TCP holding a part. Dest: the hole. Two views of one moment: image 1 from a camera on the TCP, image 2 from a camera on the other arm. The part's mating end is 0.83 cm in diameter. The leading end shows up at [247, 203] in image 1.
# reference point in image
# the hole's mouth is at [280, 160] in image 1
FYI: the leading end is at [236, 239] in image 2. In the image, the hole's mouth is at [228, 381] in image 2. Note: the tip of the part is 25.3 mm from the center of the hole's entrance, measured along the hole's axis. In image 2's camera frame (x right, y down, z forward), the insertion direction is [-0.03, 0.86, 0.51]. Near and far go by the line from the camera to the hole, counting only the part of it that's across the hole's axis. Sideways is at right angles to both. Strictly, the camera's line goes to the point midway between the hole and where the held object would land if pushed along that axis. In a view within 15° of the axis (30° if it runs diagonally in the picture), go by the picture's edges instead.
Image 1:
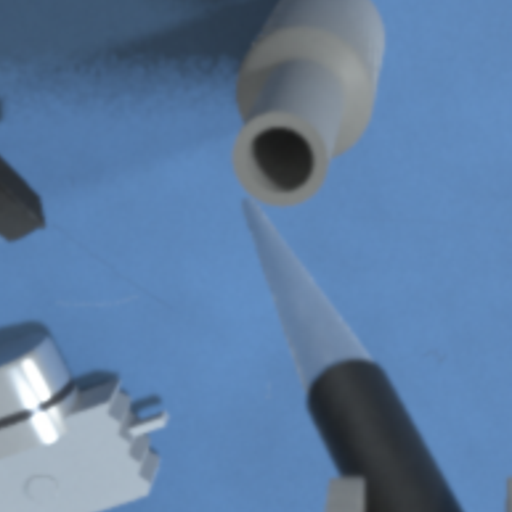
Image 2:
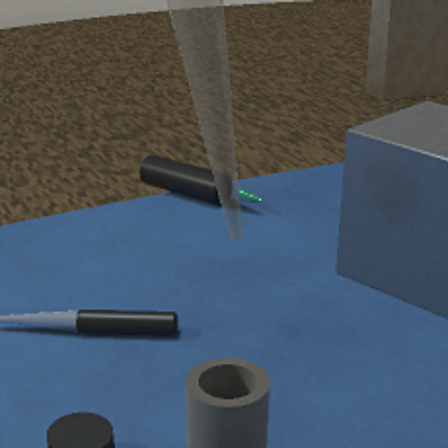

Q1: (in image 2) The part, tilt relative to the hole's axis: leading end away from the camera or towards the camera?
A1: Towards
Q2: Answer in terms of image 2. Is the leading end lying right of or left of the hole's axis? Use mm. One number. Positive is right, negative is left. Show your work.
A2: Leading end at [236, 239], hole at [228, 381]
Gap along the axis ≈ 25.3 mm
Pushed straight in, it lands at [234, 387]
Its miss has a component of 6.3 px right
Scale that way ≈ 6.45 px/mm
Offset = 6.3 / 6.45 = 1.0 mm
Answer: 1.0
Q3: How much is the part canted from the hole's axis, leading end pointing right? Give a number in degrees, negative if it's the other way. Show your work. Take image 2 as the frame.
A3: Leading end at [236, 239]
30 mm back along its center line: [200, 30]
If it were straight, that would be at [240, 24]
The difference has a component of 42.3 px left
At about 7.53 px/mm, that's 42.3 / 7.53 = 5.6 mm
Its rear end leans asin(5.6 / 30) = 11° that way, so its leading end points right
Answer: 11
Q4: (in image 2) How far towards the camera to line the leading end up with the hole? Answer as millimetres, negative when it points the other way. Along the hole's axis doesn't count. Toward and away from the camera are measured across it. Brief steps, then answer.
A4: Image 2: leading end at [236, 239], hole at [228, 381]
Image 1: leading end at [247, 203], hole at [280, 160]
Let g be the gap along the axis, d the offset away from image 2's camera, and s the offset to the right in image 2
s ≈ 1.0 mm
In image 2 it looks 19.7 mm out along the axis: 0.81 g + 0.58 d = 19.7
In image 1 it looks -1.8 mm across the axis (right is positive): 0.76 d - 0.65 s = -1.8
Solving: g = 25.4 mm, d = -1.5 mm
Answer: -1.5
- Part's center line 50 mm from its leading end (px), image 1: [385, 465]
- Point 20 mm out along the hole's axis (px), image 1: [265, 199]
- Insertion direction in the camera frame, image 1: [0.00, -0.43, 0.90]
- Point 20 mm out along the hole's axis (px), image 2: [229, 267]
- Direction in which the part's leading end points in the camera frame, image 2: [0.17, 0.98, 0.09]
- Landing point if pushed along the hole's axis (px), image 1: [268, 153]
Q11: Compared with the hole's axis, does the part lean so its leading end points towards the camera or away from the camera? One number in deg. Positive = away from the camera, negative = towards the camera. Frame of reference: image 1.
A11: -8
